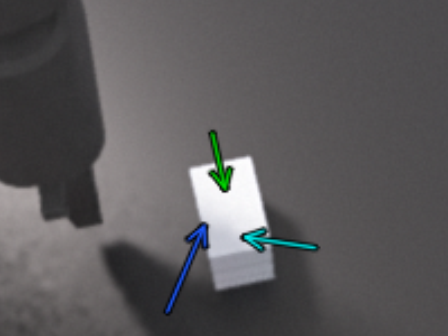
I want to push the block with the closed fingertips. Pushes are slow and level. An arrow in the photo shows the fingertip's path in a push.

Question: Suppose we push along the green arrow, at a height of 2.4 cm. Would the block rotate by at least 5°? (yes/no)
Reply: no

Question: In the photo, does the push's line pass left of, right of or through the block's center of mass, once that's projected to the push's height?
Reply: Through it

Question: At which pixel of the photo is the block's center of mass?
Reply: (232, 224)

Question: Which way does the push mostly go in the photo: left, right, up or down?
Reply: down

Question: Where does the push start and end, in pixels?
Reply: From (212, 132) to (224, 188)
